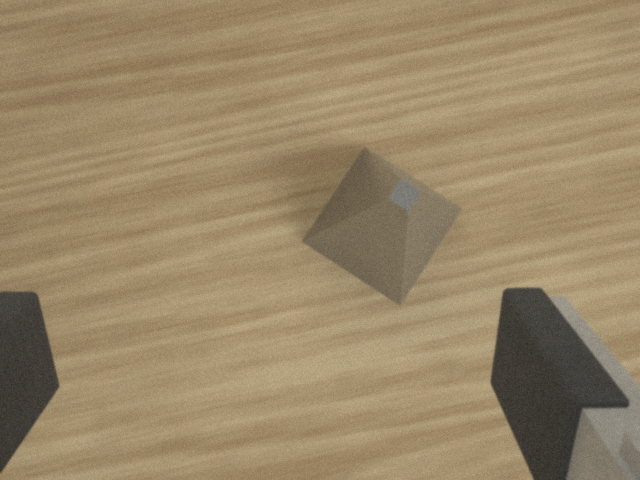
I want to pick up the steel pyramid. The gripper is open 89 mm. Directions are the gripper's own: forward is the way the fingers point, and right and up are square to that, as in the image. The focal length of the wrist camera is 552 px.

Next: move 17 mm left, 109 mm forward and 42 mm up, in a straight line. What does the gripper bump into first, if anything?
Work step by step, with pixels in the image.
Path of the gripper's tip: [272, 339] to [242, 65]
Height above the table: 128 mm to 54 mm
Nothing is in the way.
Answer: Nothing

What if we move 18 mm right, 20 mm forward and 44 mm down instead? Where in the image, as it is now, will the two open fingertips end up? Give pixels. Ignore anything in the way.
[183, 440] and [521, 438]

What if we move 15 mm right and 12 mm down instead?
[133, 387] and [561, 384]
